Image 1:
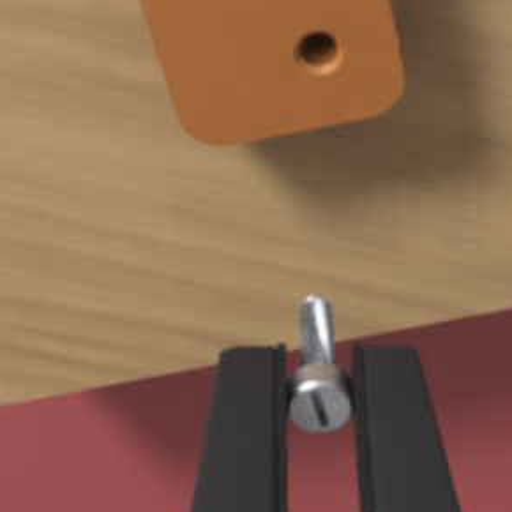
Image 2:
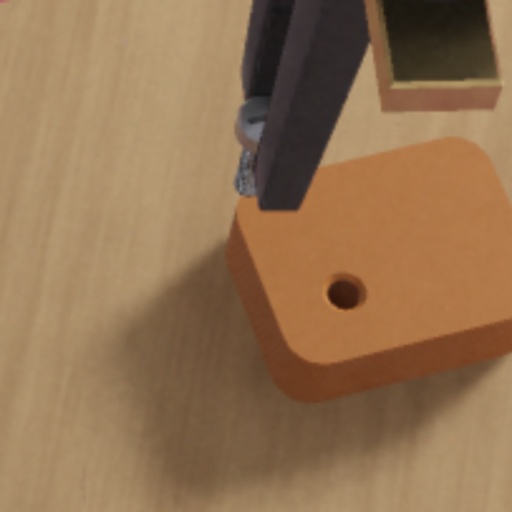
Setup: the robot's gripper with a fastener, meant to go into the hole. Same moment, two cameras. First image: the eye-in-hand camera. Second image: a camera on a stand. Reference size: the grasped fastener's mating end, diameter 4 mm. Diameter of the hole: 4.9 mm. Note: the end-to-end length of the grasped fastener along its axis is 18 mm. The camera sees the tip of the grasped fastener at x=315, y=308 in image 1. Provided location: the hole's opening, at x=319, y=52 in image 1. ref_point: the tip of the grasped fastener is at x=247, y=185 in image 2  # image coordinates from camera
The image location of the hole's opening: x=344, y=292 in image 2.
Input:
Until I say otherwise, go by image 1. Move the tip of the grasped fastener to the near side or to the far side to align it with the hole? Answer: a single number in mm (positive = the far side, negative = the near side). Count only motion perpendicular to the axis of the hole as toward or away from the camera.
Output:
-18
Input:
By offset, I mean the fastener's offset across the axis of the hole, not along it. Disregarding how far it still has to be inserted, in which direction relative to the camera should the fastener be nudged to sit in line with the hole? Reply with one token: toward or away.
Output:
toward
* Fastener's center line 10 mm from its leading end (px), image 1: x=318, y=361
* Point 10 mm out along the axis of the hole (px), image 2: x=355, y=259
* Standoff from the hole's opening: 31 mm
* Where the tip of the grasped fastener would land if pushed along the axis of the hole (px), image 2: x=218, y=290
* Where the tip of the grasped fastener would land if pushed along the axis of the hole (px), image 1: x=310, y=171
